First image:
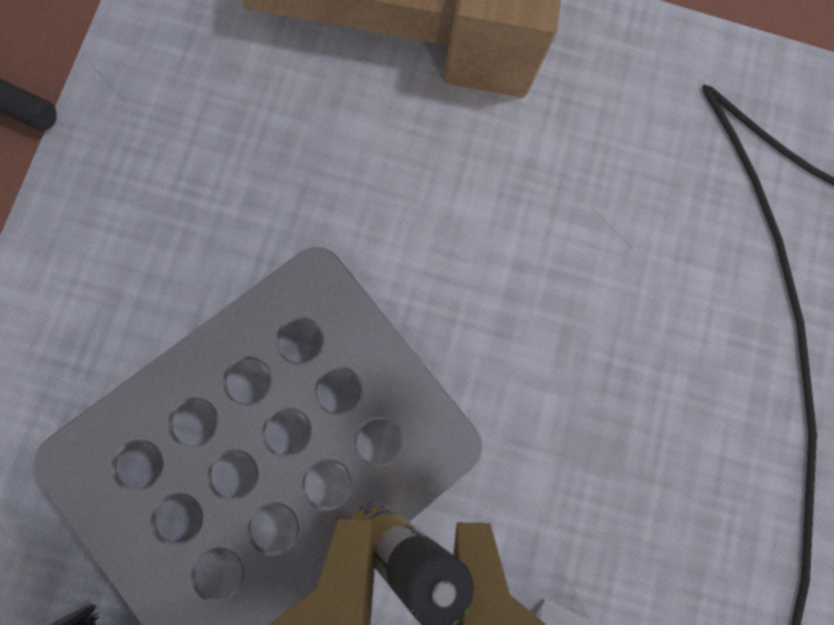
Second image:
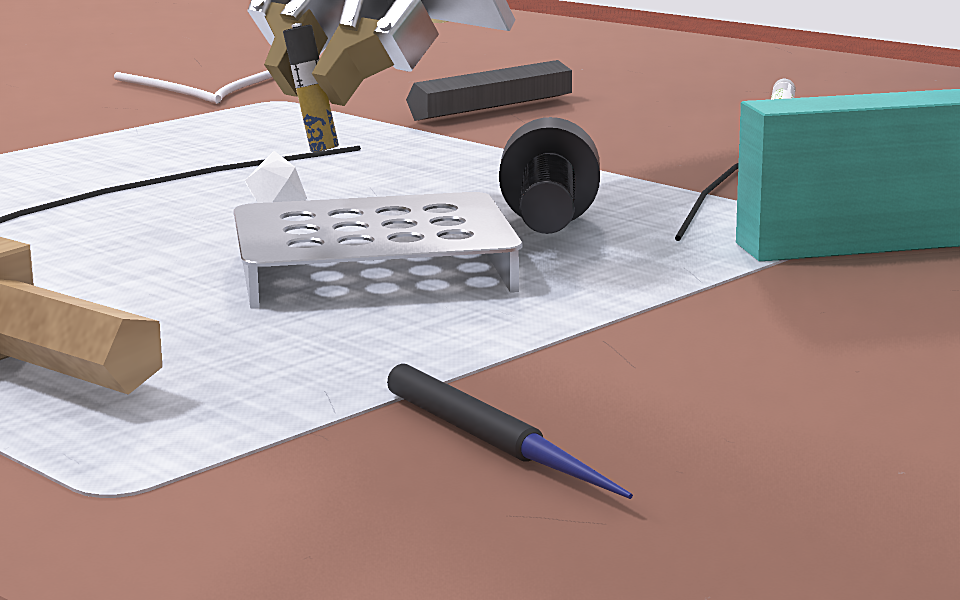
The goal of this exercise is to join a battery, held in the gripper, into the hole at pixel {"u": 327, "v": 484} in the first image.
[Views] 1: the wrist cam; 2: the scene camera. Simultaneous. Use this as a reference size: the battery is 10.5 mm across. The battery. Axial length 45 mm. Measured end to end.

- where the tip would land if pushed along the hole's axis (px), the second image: (327, 205)
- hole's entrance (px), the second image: (345, 213)
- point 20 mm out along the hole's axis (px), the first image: (318, 496)
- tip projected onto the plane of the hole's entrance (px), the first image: (374, 509)
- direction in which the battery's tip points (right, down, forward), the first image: [-0.30, 0.13, 0.94]
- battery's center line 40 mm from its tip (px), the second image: (299, 38)
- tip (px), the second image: (324, 149)

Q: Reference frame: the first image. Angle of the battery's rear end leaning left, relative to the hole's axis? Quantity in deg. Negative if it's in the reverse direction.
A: -14

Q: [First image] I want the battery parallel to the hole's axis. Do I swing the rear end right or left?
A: left

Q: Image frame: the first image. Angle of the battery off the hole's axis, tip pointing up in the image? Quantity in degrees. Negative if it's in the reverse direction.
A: 1

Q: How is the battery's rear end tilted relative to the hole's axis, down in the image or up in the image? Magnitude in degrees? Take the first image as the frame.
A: down, 1 degree

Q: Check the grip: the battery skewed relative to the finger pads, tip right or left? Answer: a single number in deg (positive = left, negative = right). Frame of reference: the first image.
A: 18

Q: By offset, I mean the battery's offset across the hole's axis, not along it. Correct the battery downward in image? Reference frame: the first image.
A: No

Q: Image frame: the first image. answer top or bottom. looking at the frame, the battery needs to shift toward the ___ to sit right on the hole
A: top
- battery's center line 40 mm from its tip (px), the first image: (433, 583)
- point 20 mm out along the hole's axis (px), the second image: (343, 158)
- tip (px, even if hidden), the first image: (373, 526)
